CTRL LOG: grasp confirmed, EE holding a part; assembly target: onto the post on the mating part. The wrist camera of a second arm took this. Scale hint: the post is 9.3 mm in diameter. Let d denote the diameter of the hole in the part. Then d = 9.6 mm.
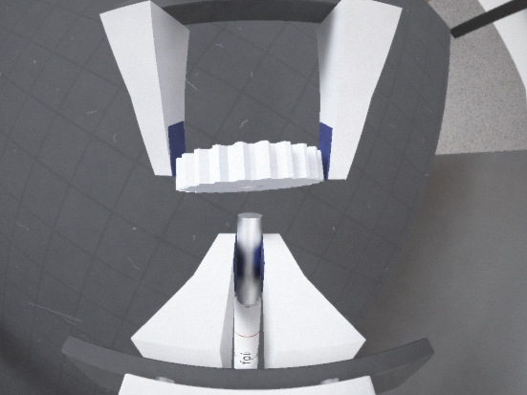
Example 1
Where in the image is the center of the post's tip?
(250, 215)

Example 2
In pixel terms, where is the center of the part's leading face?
(250, 187)

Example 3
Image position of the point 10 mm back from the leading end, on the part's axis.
(248, 160)

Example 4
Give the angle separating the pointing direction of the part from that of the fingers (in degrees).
27.0

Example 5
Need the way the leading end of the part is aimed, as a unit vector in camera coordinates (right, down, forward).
[0.06, 0.99, -0.13]

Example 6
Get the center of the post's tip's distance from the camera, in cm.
9.0 cm

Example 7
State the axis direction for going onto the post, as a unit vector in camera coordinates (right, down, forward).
[-0.02, 1.00, 0.07]

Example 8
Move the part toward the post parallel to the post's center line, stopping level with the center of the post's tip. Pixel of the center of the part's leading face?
(249, 215)

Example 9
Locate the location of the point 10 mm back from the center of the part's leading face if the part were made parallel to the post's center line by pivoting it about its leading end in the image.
(250, 159)

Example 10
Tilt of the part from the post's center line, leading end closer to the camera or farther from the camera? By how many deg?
10.8° closer

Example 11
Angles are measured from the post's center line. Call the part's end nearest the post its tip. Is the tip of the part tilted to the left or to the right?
The tip is tilted to the right.

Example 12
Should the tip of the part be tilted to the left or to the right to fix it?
The tip should be tilted to the left.
